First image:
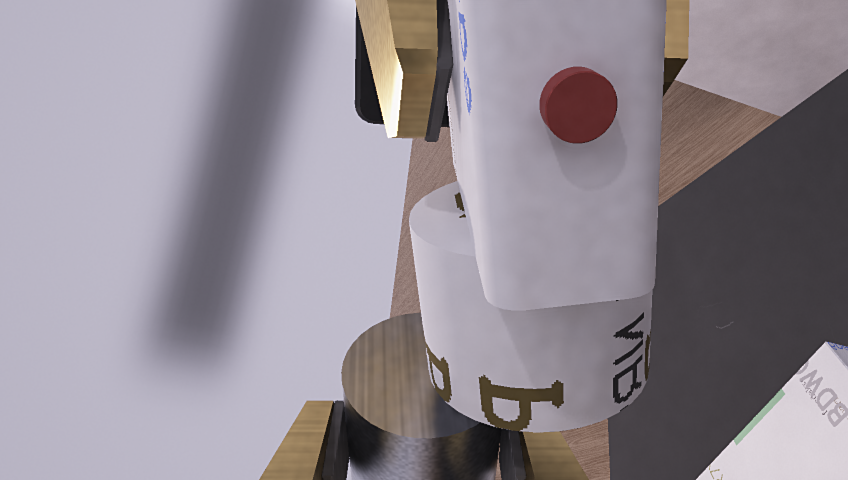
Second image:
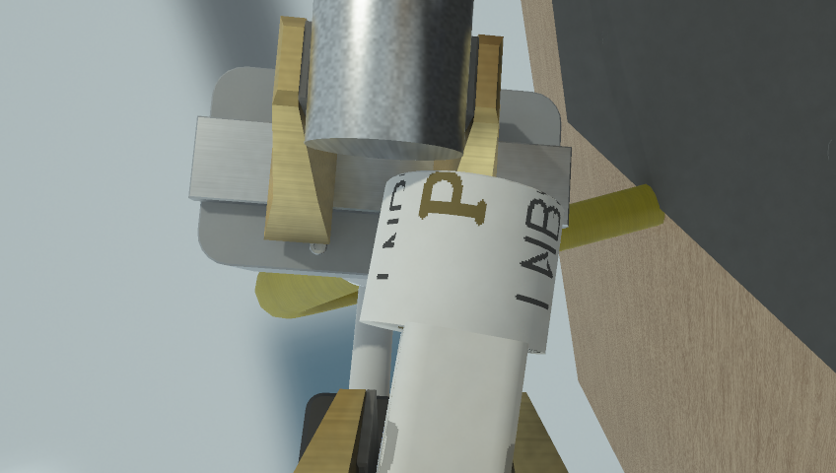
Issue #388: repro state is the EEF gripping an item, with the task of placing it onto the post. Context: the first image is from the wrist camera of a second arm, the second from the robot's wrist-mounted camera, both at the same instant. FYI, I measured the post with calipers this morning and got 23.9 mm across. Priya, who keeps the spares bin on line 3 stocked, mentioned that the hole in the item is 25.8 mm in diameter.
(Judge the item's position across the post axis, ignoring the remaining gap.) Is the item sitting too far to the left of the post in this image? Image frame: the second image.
No

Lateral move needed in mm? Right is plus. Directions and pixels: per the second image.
-14 mm

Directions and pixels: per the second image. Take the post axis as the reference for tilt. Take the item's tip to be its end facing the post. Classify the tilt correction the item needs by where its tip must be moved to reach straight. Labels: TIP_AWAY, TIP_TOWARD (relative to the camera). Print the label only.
TIP_TOWARD

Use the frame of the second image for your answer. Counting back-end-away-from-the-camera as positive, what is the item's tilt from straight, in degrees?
-12 degrees

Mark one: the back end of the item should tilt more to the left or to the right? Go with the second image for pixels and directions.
right

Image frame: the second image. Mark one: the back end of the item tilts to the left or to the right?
left

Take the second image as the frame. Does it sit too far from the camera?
Yes.

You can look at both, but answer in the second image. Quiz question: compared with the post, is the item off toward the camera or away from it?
Away from it

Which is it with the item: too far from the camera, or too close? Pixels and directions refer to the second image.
Too far from the camera, 5 mm.
